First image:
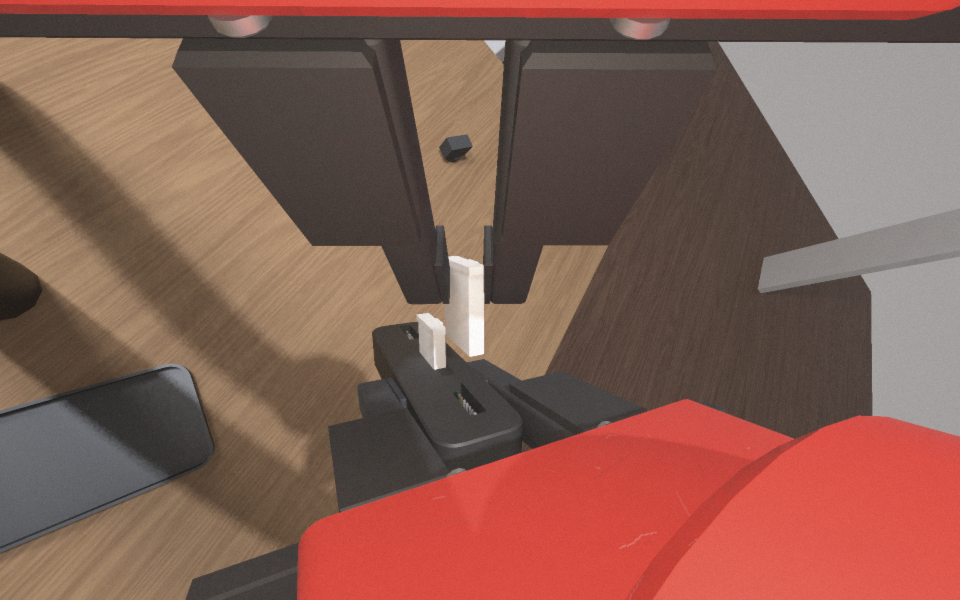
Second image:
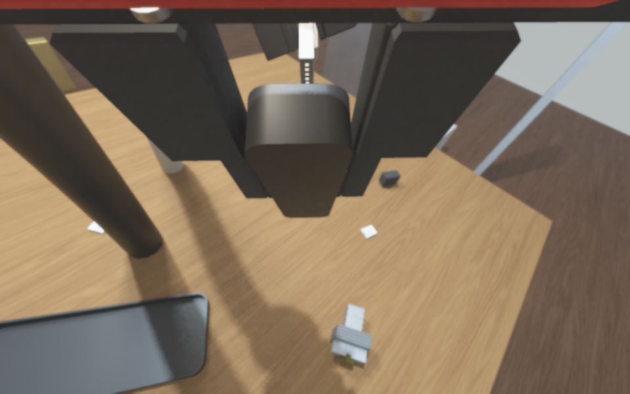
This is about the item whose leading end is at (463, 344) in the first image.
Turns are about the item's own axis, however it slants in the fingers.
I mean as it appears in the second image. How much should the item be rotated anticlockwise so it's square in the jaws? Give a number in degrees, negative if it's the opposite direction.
+25
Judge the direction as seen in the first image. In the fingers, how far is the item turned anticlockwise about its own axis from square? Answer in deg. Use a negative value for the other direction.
+25
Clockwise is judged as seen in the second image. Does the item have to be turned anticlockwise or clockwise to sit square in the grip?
Anticlockwise
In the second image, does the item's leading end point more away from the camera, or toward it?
Toward
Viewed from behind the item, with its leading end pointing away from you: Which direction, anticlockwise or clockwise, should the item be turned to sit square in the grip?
Clockwise
